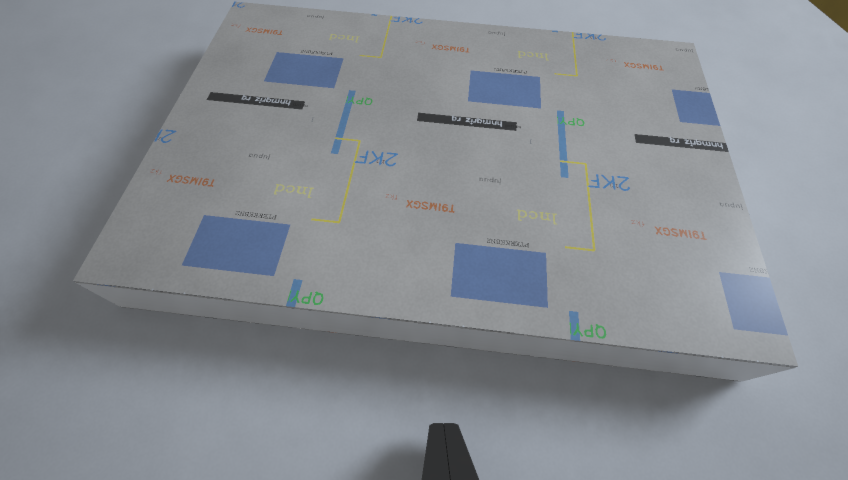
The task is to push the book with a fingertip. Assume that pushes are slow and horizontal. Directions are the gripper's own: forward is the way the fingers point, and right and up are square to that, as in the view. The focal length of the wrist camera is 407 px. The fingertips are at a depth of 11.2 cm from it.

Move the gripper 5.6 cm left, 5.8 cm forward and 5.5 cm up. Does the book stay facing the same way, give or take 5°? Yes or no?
No
